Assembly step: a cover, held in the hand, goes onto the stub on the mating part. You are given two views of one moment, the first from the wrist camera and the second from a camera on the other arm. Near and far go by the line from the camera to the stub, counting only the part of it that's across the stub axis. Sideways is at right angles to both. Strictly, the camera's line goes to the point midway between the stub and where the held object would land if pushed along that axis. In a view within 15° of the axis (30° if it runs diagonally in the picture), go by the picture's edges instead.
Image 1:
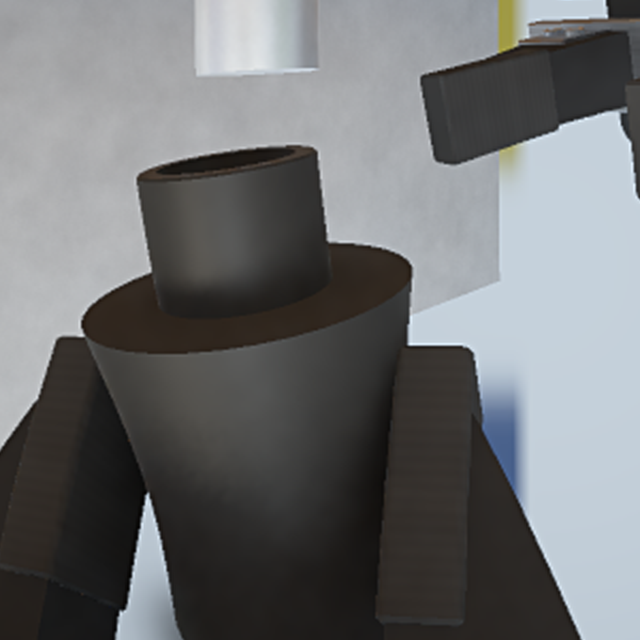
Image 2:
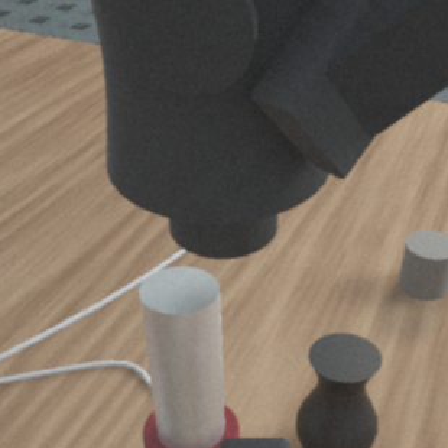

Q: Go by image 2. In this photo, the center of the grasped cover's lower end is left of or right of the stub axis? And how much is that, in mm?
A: 9 mm right
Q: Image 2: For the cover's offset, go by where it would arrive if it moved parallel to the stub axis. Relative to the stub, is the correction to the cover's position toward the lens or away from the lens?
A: Toward the lens
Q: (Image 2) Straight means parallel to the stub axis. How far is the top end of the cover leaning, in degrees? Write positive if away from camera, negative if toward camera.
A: -4.8°
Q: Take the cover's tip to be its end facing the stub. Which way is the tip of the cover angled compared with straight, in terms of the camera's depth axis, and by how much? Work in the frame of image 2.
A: Away from the camera, 4.8°
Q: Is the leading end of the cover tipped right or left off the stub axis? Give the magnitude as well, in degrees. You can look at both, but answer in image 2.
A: 1.3 degrees right
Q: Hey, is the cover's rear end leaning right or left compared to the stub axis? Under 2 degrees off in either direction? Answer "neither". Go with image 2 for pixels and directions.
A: neither
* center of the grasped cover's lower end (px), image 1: [226, 160]
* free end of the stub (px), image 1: [257, 72]
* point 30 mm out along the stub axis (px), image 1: [270, 308]
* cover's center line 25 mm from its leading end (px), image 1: [259, 369]
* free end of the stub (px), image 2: [179, 289]
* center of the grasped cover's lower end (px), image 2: [223, 226]
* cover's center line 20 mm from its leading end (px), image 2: [218, 129]
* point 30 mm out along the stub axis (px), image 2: [167, 141]
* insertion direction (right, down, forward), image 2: [-0.04, 0.74, 0.67]
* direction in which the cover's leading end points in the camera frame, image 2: [-0.03, 0.68, 0.73]
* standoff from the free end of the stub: 10 mm
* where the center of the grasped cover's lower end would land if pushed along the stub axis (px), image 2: [225, 269]
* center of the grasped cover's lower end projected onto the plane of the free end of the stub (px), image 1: [223, 70]
